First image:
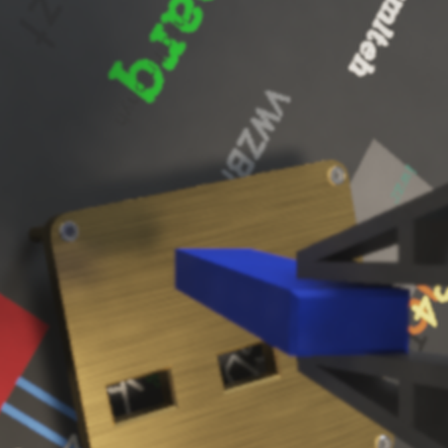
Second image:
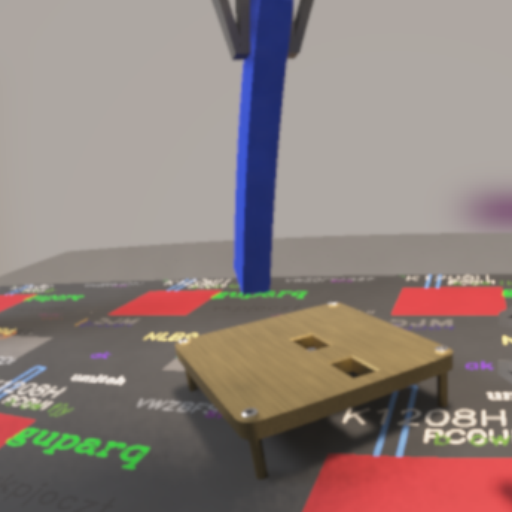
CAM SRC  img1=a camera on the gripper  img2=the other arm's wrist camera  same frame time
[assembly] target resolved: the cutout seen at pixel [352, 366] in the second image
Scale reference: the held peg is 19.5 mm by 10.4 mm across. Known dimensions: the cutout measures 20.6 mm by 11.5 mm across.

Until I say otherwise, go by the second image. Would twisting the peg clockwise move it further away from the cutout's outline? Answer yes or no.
Yes
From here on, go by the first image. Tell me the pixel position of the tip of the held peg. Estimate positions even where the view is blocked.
(210, 268)
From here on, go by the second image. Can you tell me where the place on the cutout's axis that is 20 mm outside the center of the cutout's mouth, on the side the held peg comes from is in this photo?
(349, 322)
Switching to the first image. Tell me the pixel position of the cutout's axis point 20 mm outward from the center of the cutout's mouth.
(173, 405)
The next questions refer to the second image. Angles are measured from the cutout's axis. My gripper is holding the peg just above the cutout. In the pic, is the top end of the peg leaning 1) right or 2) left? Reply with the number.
1
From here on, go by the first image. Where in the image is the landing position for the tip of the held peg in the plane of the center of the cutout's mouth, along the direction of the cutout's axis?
(137, 267)
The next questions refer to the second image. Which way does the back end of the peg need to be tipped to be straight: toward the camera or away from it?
The back end needs to be tipped away from the camera.
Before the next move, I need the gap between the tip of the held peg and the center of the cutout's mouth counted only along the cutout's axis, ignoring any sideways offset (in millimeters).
44
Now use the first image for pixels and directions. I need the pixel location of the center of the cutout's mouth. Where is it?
(142, 396)
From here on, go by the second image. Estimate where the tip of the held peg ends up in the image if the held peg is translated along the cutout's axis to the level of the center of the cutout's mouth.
(265, 386)
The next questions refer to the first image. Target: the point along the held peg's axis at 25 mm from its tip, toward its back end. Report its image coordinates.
(233, 276)
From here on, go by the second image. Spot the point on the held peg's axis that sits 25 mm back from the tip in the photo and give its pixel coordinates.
(253, 222)
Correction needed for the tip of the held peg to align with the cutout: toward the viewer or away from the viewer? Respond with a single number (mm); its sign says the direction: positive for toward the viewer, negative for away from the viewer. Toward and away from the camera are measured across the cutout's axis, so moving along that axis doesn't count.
-10
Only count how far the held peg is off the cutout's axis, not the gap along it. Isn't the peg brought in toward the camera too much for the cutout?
Yes
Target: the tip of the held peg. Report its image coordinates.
(251, 282)
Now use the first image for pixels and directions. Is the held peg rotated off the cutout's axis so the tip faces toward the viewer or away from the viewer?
away
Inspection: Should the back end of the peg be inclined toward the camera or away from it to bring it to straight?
The back end should be inclined 17° away from the camera.
